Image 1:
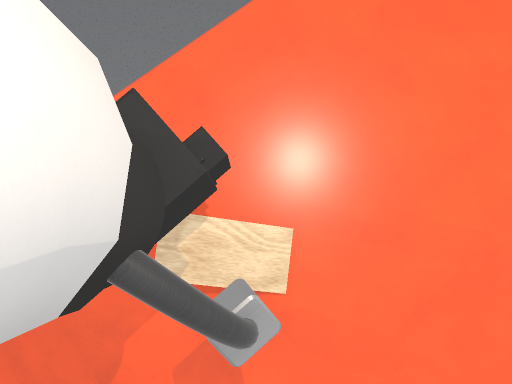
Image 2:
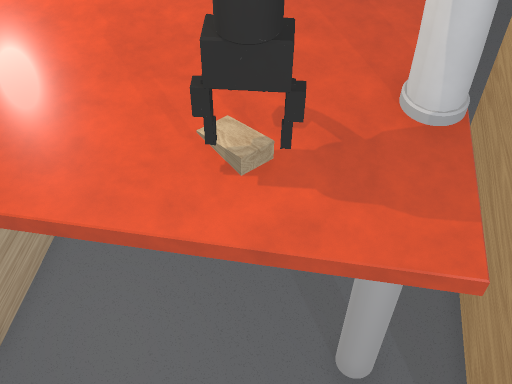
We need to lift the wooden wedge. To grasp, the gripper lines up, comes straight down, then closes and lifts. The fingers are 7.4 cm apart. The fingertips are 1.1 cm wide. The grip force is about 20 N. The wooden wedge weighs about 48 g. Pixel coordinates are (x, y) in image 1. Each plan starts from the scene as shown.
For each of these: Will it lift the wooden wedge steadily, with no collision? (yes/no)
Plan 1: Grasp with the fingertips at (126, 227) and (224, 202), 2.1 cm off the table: no
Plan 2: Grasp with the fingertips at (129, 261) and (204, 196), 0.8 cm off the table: no
